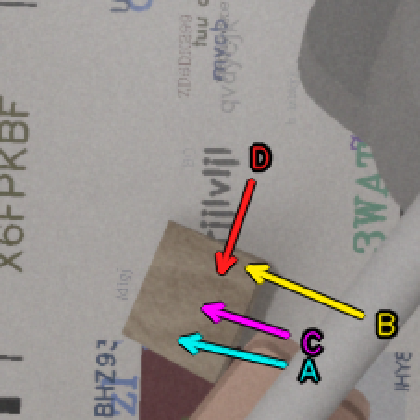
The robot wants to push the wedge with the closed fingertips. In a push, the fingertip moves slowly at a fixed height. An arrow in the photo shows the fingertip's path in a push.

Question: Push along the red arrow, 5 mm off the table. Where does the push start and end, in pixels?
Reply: From (251, 181) to (221, 271)

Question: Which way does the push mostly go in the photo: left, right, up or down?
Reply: down

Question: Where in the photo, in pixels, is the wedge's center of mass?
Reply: (207, 305)

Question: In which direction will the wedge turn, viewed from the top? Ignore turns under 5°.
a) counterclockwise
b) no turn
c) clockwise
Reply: b
